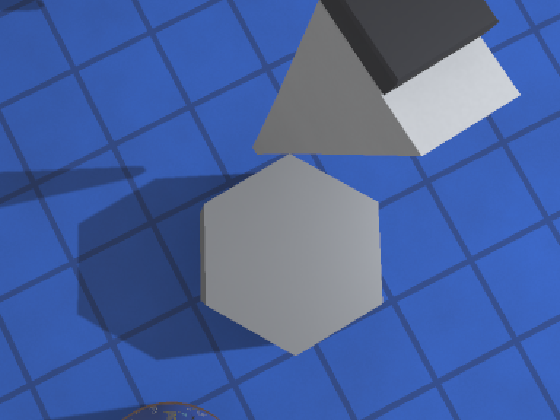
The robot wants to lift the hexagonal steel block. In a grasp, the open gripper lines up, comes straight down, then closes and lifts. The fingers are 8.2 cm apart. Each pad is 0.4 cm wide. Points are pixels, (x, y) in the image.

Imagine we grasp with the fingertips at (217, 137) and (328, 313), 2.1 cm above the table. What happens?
A finger hits the hexagonal steel block on the way in.
